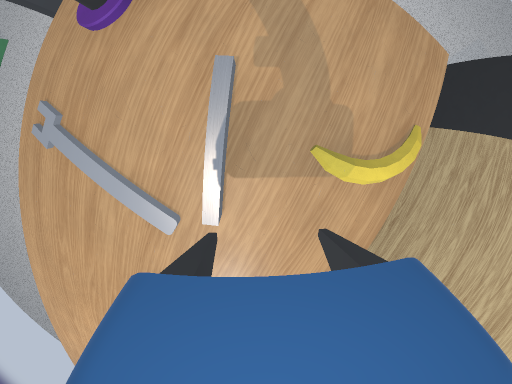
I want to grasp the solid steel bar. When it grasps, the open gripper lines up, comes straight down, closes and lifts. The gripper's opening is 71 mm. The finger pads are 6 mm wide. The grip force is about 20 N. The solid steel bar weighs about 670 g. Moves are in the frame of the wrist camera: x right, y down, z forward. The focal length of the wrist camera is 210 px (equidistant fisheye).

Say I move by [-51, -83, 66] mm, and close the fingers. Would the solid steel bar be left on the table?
No.

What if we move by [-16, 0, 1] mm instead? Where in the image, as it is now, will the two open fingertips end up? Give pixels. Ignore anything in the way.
[195, 234] and [296, 232]

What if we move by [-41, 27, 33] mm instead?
[180, 255] and [259, 256]
